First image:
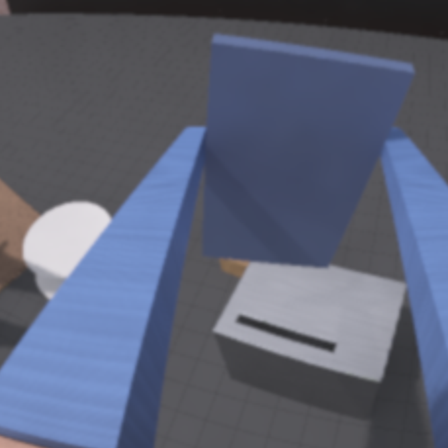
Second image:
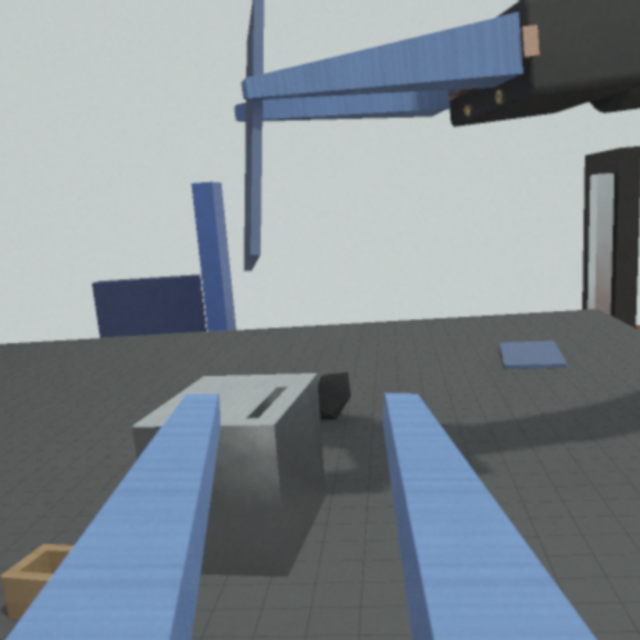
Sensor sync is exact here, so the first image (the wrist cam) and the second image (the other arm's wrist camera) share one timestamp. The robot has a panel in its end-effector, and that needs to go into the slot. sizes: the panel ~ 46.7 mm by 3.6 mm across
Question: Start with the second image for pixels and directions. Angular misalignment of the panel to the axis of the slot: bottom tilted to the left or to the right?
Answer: Left
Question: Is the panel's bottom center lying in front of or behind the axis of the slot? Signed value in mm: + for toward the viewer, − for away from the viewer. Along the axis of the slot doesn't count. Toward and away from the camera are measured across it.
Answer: 4.9
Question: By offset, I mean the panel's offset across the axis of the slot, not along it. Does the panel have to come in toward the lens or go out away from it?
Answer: out
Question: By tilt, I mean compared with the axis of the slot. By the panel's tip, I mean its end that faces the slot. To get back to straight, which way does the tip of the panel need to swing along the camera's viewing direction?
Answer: Away from the camera
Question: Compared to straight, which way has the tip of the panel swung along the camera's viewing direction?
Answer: Toward the camera
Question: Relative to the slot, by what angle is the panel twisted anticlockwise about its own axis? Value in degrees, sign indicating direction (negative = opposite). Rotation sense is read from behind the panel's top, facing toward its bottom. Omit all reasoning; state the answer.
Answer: 20
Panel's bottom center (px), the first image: (265, 259)
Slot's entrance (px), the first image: (284, 332)
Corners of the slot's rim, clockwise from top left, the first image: (239, 312), (336, 342), (333, 352), (234, 321)
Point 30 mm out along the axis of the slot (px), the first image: (281, 299)
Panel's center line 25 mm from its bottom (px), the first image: (274, 222)
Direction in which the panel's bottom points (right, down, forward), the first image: [-0.18, 0.71, 0.69]
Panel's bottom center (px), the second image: (251, 264)
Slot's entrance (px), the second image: (267, 401)
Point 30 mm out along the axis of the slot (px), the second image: (260, 328)
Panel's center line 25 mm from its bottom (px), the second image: (252, 197)
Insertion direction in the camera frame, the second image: [0.07, 0.96, 0.25]
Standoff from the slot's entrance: 55.6 mm
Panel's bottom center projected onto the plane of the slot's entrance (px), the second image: (264, 404)
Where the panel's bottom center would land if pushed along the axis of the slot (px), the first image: (274, 329)
